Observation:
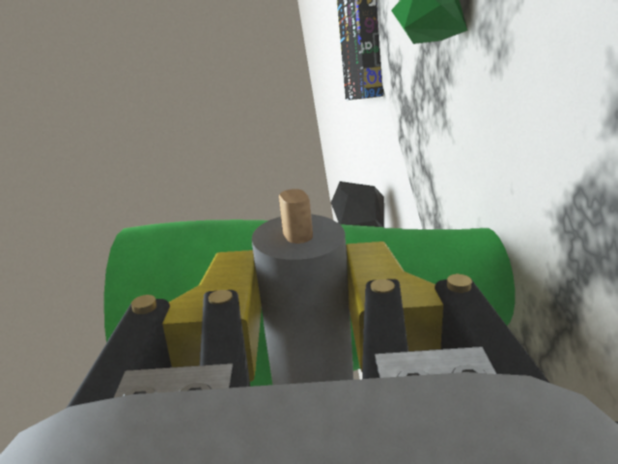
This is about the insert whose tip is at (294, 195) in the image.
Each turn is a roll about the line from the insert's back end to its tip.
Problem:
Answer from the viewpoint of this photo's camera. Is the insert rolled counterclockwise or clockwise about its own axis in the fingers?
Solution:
counterclockwise
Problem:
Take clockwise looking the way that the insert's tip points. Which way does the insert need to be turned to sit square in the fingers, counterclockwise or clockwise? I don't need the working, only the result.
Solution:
counterclockwise
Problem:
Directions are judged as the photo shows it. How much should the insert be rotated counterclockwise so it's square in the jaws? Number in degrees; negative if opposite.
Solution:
-16
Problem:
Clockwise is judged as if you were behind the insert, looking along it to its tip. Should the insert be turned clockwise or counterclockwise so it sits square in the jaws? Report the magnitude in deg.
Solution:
counterclockwise, 16°
